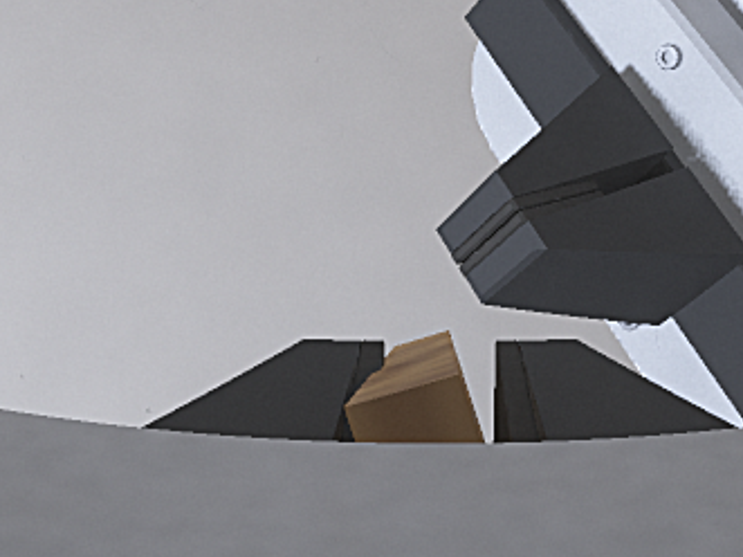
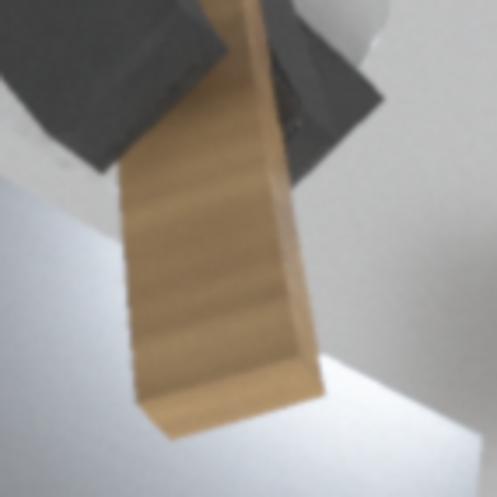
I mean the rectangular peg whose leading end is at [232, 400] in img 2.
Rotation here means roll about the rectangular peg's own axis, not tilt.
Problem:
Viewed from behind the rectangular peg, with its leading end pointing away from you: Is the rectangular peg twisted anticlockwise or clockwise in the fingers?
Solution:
Anticlockwise
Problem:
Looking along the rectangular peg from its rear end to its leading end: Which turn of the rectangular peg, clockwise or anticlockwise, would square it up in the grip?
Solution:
Clockwise
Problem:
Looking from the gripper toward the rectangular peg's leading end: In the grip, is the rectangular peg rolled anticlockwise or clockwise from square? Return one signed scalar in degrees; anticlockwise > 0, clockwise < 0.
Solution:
17.3
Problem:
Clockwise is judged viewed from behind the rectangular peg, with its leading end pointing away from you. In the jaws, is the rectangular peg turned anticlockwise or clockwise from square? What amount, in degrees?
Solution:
17.3° anticlockwise
